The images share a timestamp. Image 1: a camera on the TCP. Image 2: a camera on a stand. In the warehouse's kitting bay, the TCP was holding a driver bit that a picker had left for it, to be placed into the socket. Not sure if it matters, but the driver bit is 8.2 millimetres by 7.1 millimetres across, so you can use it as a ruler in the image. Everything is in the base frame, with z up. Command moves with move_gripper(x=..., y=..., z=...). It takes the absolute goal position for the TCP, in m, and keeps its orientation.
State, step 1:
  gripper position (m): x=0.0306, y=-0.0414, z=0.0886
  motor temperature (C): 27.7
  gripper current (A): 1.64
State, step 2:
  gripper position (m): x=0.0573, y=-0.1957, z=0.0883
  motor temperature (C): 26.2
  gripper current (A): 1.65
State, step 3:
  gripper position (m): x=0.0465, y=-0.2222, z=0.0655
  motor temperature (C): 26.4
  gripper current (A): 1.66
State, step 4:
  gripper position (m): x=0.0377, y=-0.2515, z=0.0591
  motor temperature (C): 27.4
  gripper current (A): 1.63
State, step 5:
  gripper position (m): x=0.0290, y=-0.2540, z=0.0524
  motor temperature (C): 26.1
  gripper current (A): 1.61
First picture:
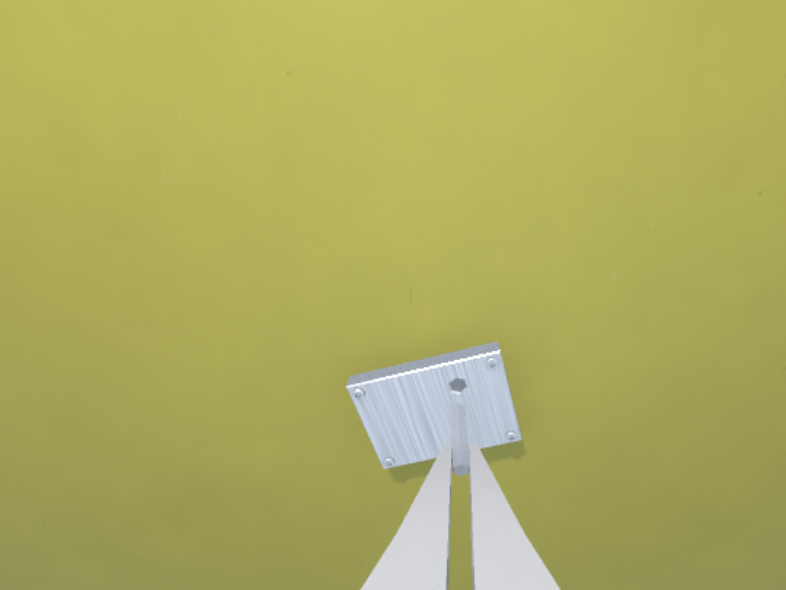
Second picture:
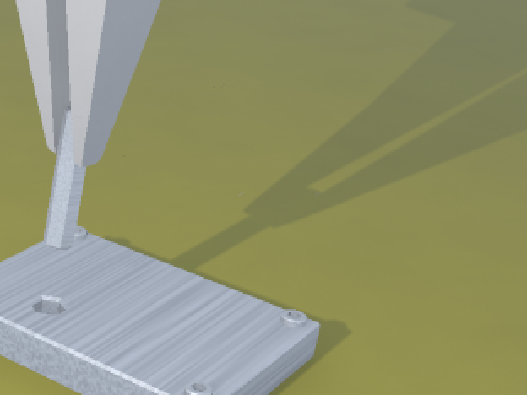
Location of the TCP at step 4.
x=0.0377, y=-0.2515, z=0.0591
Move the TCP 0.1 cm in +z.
move_gripper(x=0.0290, y=-0.2540, z=0.0534)
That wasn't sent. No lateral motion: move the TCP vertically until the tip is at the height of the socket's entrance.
move_gripper(x=0.0290, y=-0.2540, z=0.0344)
